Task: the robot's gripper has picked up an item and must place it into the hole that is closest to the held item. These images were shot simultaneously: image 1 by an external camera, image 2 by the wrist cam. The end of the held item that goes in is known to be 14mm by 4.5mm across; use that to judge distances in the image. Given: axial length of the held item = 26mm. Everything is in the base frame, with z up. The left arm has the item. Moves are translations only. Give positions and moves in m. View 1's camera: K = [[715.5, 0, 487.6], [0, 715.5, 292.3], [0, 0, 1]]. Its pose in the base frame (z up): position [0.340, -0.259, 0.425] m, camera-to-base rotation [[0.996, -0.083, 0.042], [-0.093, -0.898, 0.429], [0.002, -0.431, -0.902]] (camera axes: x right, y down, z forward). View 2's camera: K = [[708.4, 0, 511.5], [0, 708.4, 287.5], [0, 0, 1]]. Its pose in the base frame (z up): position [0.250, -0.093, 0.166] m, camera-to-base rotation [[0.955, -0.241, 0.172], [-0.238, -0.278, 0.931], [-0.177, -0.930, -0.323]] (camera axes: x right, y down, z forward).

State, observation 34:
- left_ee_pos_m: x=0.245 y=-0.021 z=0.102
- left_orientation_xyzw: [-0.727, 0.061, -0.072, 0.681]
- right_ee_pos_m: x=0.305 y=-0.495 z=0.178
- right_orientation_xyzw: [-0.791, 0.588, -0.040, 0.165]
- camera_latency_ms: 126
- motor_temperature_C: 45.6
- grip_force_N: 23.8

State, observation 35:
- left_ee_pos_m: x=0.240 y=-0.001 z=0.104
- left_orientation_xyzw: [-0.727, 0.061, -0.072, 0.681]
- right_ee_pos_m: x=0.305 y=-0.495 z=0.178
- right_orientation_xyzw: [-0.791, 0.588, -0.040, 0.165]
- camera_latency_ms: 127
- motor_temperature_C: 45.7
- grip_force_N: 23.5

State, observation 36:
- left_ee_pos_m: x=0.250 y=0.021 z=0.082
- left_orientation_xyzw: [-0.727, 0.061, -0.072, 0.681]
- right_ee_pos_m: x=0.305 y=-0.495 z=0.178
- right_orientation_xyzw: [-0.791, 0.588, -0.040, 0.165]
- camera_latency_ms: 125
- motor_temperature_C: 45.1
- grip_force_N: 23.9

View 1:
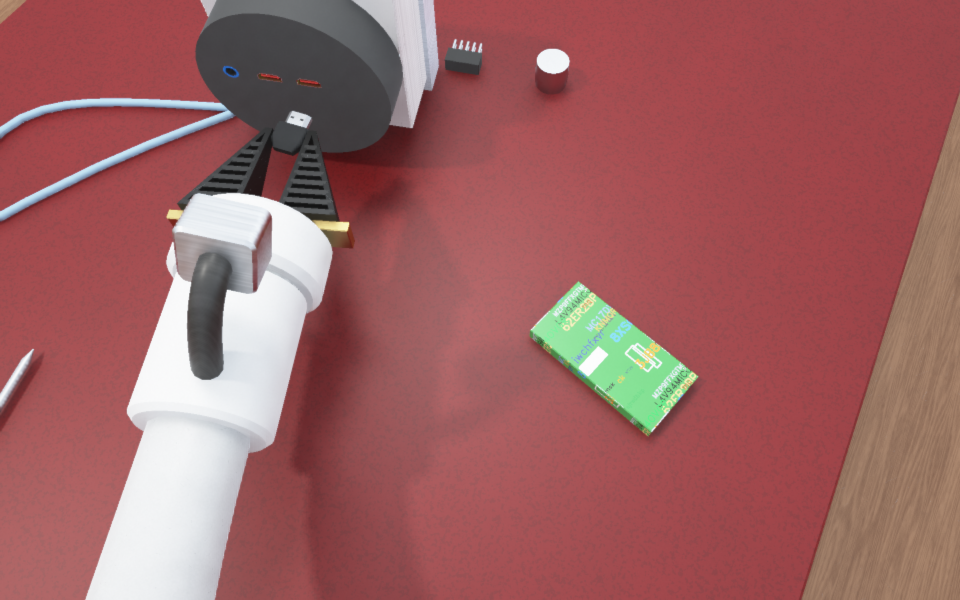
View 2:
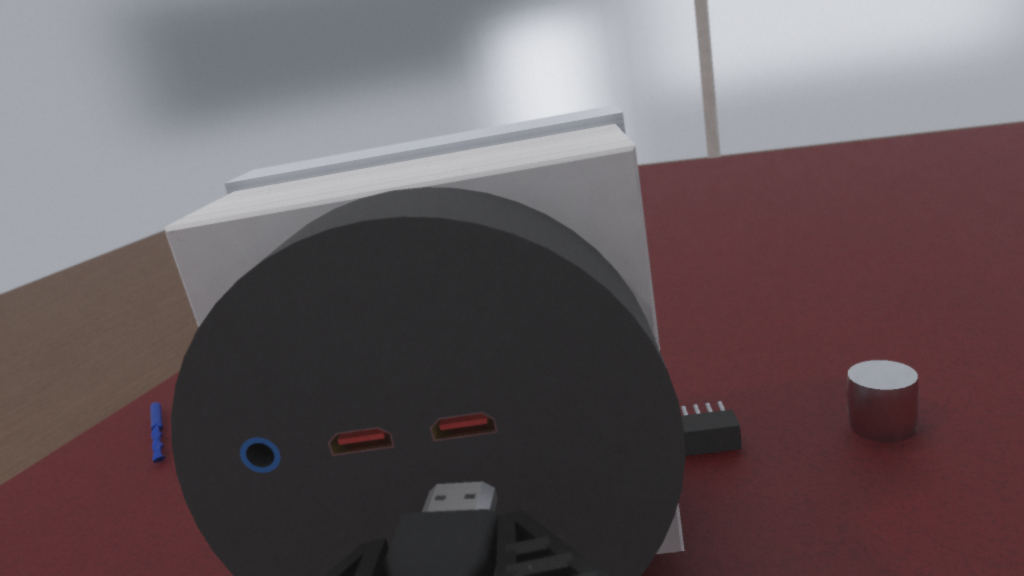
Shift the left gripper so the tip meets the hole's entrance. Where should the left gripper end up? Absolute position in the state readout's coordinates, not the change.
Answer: x=0.254 y=0.044 z=0.084

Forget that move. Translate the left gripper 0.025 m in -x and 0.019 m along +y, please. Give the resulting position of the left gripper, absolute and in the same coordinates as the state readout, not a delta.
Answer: x=0.225 y=0.040 z=0.082

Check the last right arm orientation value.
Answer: [-0.791, 0.588, -0.040, 0.165]
